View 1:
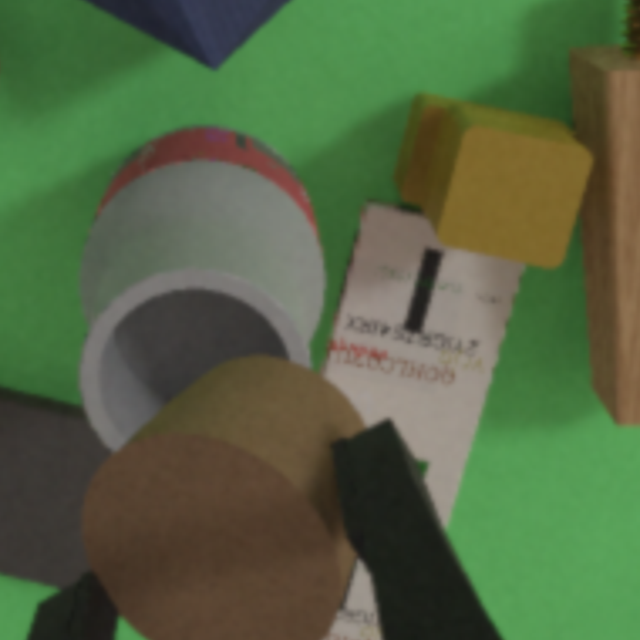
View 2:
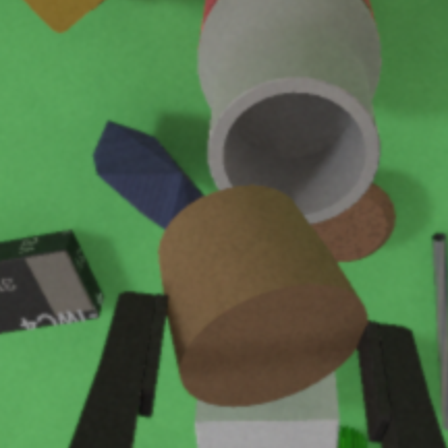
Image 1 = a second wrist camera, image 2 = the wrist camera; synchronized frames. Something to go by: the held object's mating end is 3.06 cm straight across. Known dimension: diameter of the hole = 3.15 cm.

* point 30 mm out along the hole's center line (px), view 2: (298, 241)
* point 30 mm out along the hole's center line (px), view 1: (188, 468)
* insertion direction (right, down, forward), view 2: [0.00, -0.66, 0.75]
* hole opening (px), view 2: (294, 157)

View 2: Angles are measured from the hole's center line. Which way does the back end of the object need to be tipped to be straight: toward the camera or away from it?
The back end needs to be tipped toward the camera.

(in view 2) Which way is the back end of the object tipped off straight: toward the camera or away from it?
The back end is tipped away from the camera.
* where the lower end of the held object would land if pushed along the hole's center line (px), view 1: (268, 348)
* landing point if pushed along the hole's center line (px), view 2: (236, 143)
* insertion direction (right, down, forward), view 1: [0.03, -0.25, 0.97]
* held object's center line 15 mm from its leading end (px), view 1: (237, 509)
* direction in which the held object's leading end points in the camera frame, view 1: [0.37, -0.31, 0.87]

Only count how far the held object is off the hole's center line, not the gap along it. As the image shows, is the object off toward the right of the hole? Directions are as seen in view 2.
No

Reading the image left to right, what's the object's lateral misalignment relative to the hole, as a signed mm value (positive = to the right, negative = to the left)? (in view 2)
-13 mm
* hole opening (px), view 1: (195, 380)
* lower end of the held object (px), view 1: (275, 448)
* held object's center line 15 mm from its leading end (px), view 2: (256, 303)

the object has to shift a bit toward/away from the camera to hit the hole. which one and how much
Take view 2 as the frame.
away, 4 mm

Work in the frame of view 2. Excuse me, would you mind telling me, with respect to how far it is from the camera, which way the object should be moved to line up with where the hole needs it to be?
Farther from the camera
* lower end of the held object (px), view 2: (231, 241)

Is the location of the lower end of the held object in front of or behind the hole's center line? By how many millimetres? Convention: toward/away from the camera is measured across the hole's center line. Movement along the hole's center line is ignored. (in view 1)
6 mm in front

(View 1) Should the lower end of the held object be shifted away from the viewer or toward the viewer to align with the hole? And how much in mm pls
6 mm away

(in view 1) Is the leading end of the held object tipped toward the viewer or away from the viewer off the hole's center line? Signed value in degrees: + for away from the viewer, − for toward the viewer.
-5

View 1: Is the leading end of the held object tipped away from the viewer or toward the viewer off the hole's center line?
toward
